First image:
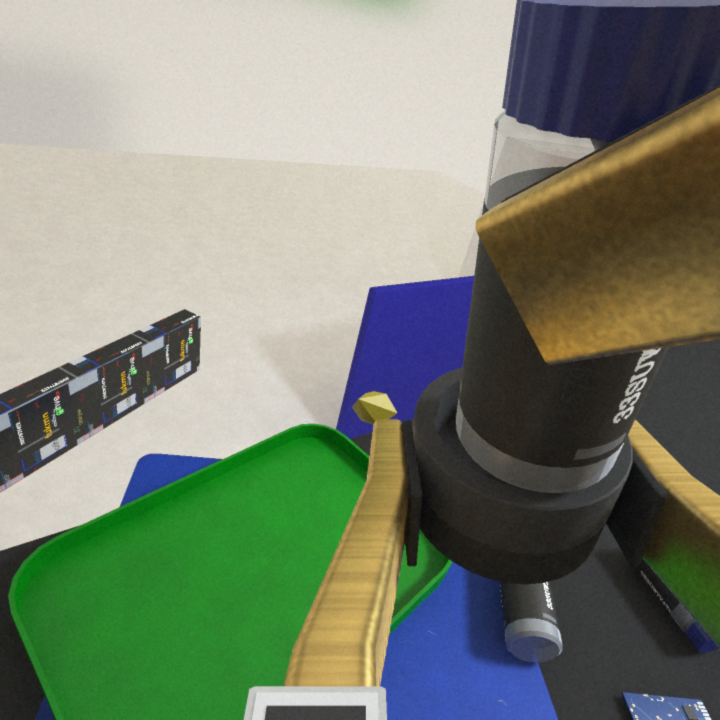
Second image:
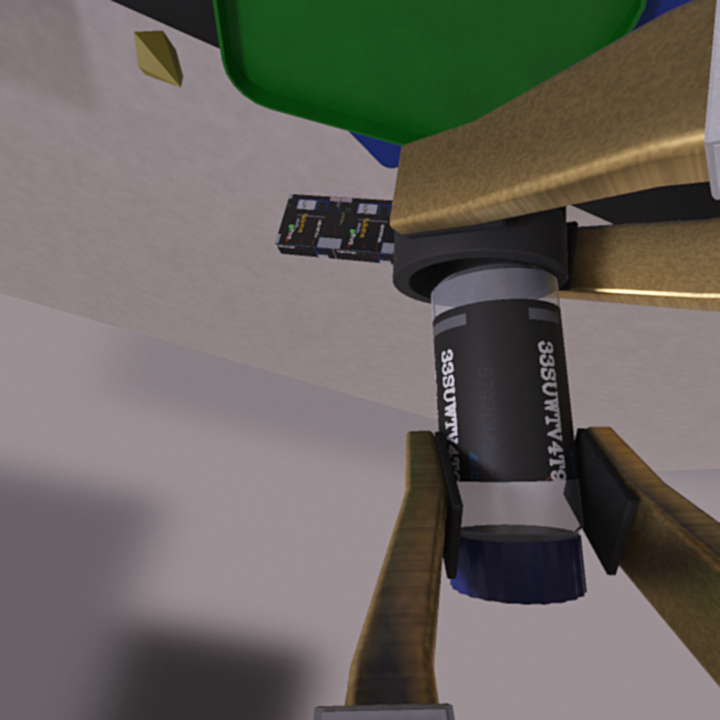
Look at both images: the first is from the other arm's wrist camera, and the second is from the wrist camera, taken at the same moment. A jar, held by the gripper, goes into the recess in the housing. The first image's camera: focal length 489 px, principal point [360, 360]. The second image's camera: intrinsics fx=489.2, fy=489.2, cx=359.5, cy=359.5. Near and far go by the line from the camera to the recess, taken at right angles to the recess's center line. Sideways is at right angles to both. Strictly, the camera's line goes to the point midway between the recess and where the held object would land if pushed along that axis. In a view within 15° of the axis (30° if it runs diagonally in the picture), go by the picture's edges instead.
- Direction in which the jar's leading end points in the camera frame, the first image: [0.04, 0.77, 0.64]
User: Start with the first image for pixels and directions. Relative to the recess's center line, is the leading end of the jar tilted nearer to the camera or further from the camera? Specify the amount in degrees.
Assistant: Further, 5 degrees
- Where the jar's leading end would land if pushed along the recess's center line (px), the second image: [492, 279]
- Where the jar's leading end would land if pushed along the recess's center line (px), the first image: [530, 438]
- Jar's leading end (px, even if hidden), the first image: [531, 434]
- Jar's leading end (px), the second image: [491, 284]
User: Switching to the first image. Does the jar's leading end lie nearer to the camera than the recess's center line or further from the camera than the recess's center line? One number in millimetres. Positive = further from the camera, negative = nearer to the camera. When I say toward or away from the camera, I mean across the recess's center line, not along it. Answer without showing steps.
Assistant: -4.0
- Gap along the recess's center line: 1.2 mm
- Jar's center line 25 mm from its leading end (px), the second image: [499, 376]
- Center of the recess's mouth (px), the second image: [476, 284]
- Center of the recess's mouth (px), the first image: [518, 422]
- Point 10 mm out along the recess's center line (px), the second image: [475, 319]
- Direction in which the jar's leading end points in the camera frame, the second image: [-0.02, -0.98, 0.20]
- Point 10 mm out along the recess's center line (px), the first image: [527, 387]
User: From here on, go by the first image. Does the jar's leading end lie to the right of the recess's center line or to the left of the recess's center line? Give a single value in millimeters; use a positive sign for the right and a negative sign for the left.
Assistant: 3.2
